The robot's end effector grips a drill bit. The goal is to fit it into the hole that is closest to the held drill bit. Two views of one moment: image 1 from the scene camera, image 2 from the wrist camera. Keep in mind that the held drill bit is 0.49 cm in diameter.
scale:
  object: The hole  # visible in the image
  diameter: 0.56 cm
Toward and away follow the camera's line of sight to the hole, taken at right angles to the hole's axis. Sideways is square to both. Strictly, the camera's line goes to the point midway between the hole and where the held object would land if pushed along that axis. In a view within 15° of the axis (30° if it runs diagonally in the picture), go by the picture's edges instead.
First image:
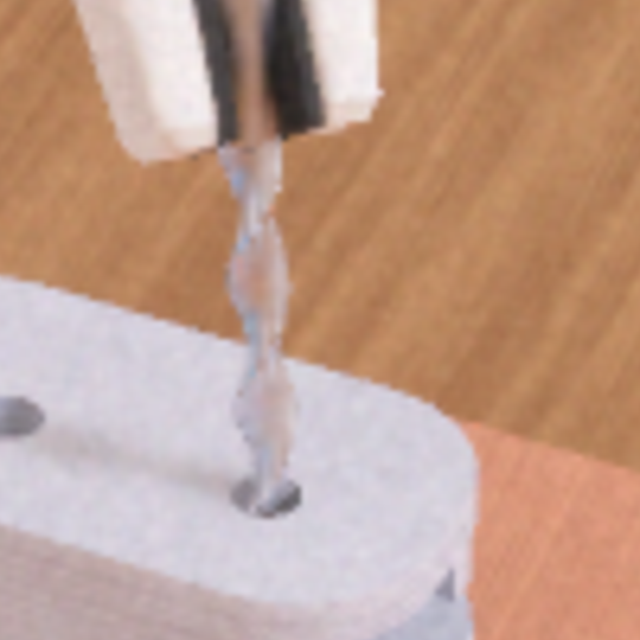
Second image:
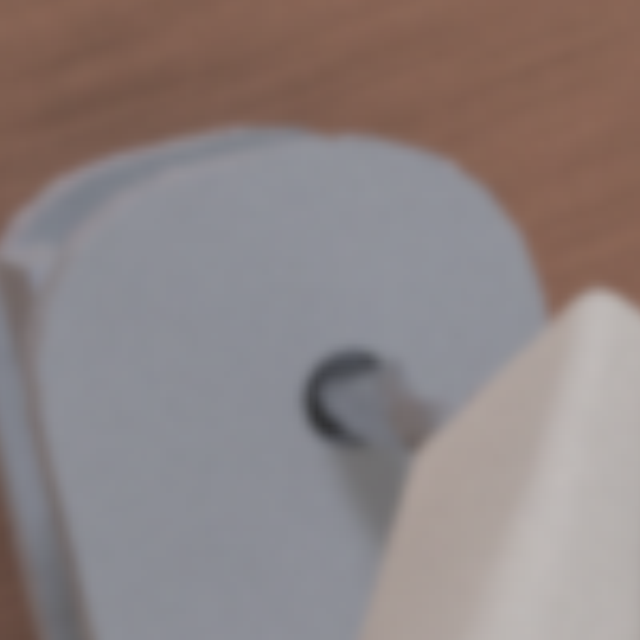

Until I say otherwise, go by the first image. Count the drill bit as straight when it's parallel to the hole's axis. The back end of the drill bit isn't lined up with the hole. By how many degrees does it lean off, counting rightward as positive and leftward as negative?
-2°
